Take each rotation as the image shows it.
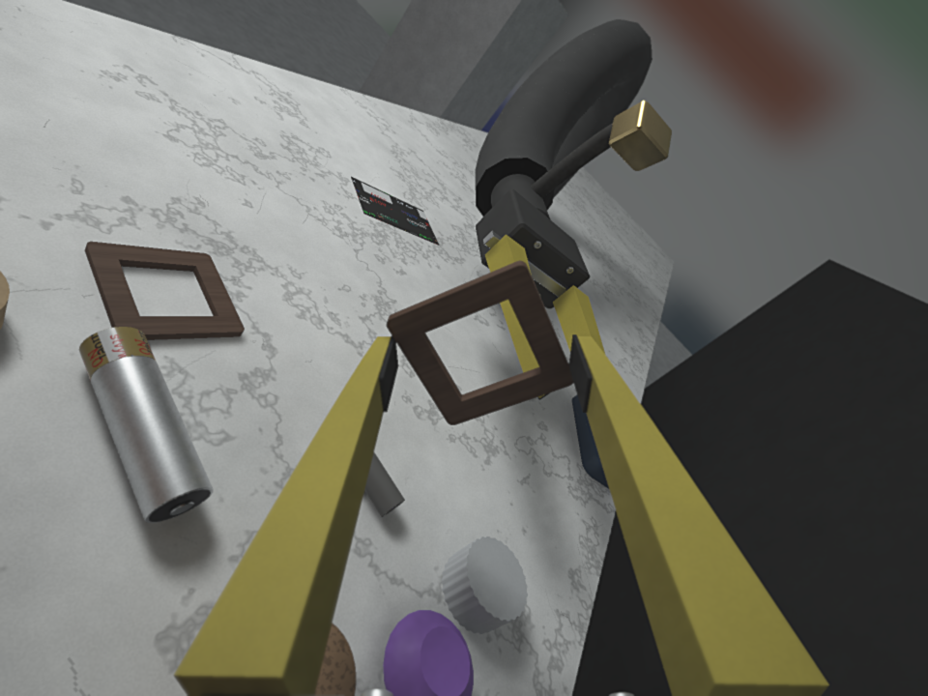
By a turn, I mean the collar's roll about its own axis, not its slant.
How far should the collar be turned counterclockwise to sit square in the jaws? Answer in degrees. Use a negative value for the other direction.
-25
